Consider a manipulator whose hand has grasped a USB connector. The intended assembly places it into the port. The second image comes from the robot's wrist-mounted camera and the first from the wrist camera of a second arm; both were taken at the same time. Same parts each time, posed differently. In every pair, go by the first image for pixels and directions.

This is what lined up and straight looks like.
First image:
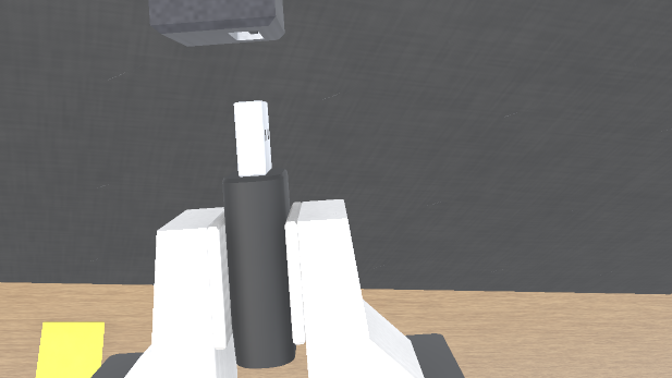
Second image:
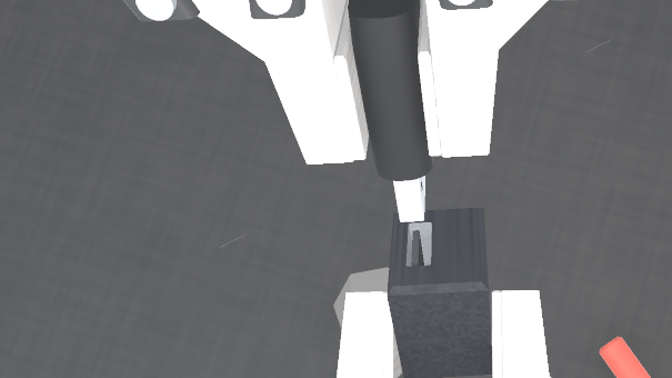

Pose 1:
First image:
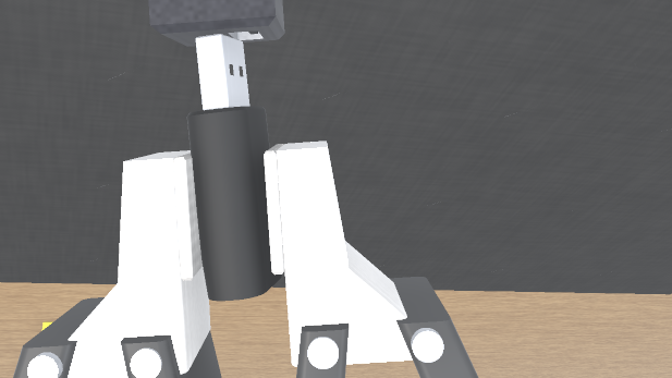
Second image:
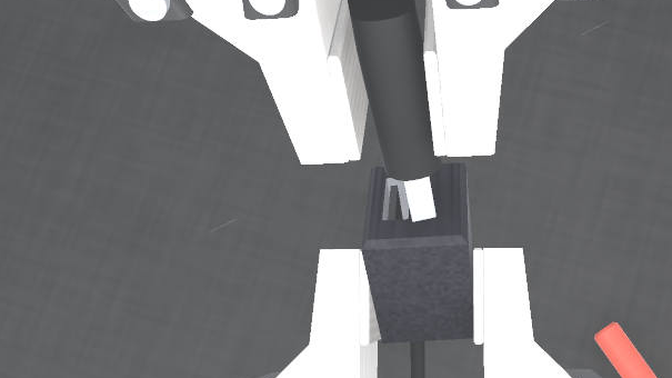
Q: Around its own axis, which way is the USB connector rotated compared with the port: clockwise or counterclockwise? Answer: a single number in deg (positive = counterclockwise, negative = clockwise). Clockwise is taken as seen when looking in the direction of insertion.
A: 10
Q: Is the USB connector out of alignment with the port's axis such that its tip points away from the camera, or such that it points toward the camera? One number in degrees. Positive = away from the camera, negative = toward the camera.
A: 1

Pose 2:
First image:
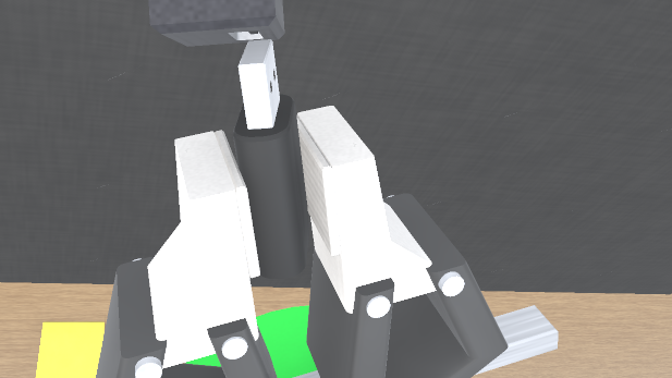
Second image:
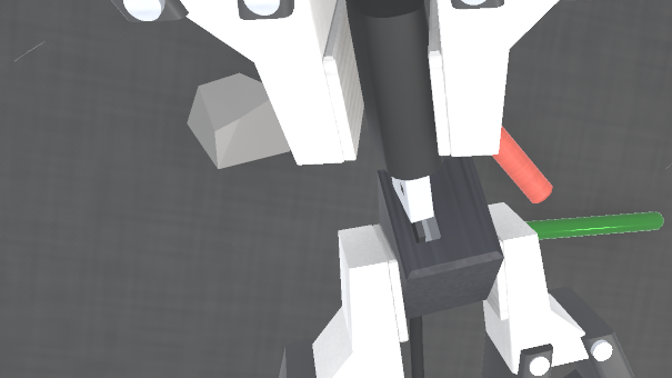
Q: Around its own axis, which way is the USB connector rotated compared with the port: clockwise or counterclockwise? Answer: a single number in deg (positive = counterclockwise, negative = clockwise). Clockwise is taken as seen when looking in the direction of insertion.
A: 4
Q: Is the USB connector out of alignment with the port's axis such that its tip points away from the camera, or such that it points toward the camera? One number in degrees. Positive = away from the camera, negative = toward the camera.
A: -25

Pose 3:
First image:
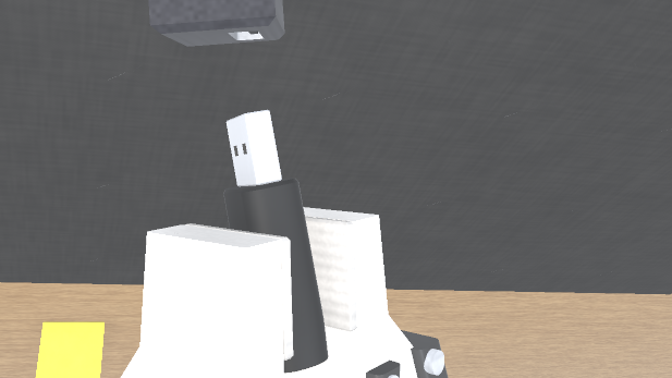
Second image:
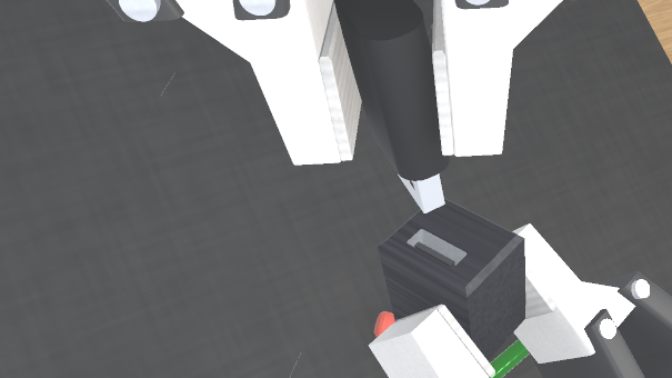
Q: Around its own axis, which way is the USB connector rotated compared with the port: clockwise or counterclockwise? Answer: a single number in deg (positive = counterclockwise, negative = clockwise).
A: -24
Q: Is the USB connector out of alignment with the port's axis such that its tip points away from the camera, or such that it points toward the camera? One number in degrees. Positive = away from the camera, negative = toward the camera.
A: 3

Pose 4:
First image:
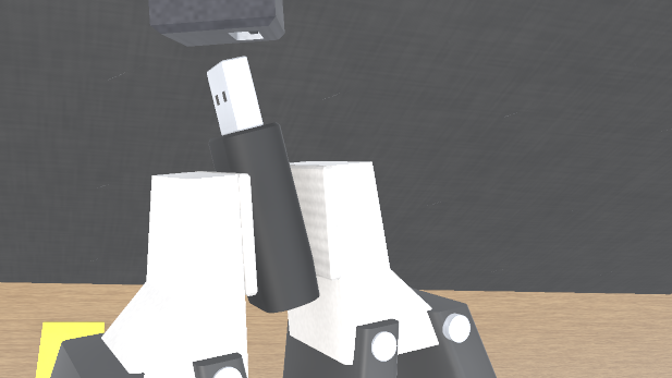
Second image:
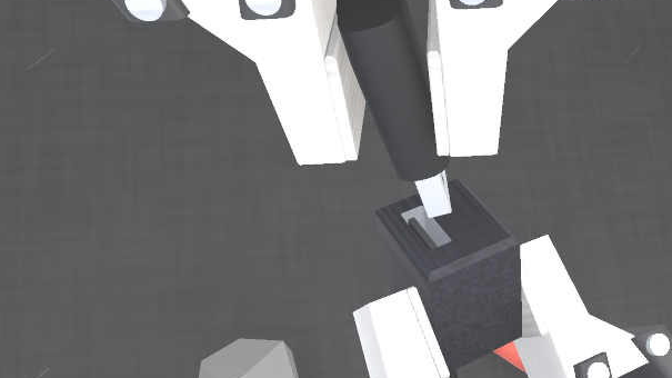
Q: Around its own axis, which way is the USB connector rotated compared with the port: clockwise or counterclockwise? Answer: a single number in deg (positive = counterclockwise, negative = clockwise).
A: -22
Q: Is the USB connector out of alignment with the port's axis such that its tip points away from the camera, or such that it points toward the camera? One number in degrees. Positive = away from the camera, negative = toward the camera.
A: 2

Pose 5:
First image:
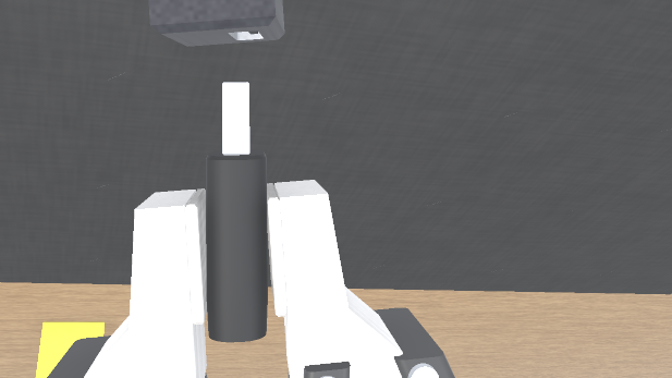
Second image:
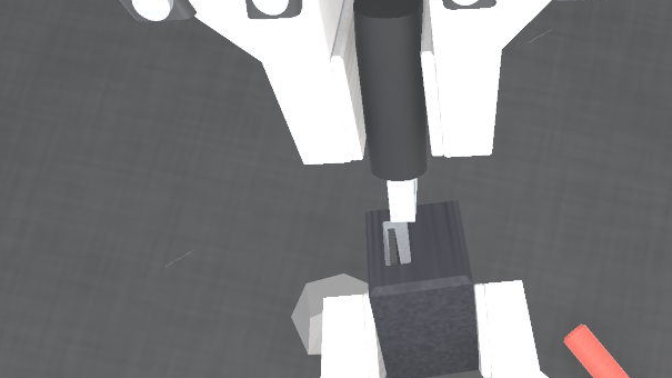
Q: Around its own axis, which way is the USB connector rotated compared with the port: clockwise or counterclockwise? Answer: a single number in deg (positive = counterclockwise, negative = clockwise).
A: -6
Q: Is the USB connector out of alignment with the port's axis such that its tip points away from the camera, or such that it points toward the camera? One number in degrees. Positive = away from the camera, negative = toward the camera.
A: 0
